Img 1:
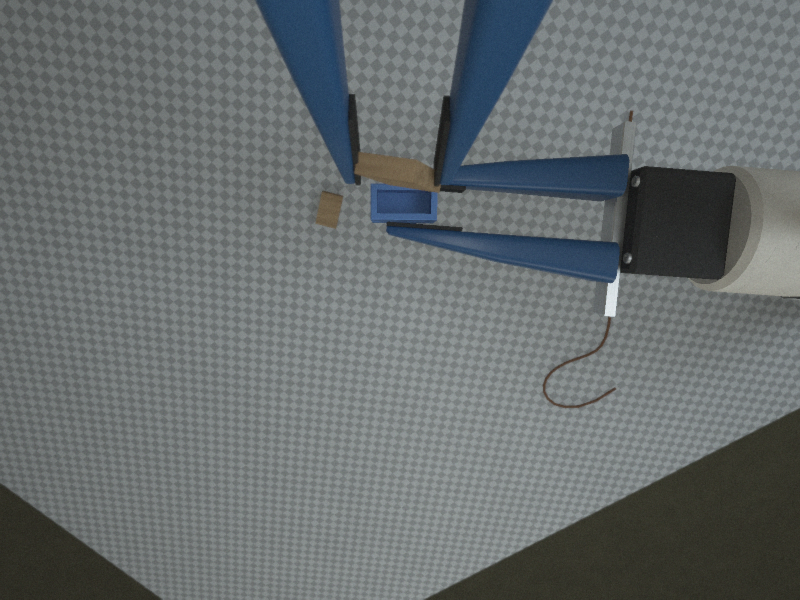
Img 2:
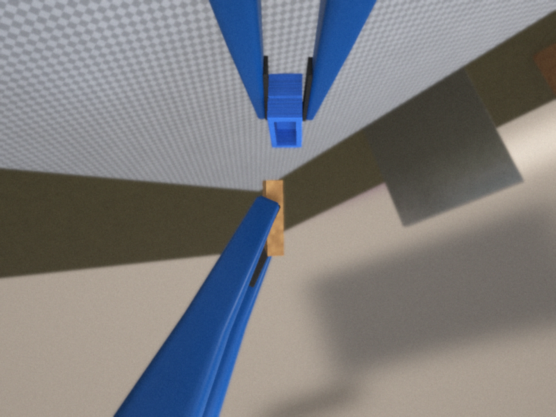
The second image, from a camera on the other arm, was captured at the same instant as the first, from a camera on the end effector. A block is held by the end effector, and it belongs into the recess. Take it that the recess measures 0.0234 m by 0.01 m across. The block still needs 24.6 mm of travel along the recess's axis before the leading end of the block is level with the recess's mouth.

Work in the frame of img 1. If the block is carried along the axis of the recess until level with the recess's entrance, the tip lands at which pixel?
(412, 188)
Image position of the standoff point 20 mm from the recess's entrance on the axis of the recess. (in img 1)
(405, 196)
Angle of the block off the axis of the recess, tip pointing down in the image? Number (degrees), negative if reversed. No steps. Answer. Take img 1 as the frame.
-1.0
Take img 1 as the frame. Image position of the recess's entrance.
(404, 201)
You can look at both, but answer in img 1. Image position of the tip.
(415, 179)
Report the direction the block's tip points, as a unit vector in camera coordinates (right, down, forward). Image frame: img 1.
[0.34, -0.10, 0.94]
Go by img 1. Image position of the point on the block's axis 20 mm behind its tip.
(397, 172)
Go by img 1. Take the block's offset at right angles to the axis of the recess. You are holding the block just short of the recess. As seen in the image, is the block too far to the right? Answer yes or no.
Yes
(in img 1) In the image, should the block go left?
Yes
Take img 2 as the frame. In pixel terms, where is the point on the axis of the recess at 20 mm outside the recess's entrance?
(284, 173)
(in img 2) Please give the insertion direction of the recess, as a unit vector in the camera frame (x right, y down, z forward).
[0.03, -0.96, 0.27]
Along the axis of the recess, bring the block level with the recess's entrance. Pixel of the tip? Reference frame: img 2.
(273, 130)
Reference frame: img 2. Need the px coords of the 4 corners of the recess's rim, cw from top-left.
(273, 121), (296, 121), (296, 145), (276, 145)
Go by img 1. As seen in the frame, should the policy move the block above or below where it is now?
Below
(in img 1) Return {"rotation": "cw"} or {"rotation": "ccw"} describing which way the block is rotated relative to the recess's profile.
{"rotation": "cw"}
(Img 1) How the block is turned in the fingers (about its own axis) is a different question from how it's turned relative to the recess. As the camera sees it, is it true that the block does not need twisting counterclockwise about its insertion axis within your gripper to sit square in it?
No
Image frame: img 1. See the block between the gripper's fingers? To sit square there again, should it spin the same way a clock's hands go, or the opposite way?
It should spin the opposite way to a clock's hands, by 10.0°.
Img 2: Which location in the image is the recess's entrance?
(285, 134)
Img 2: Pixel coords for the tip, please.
(271, 180)
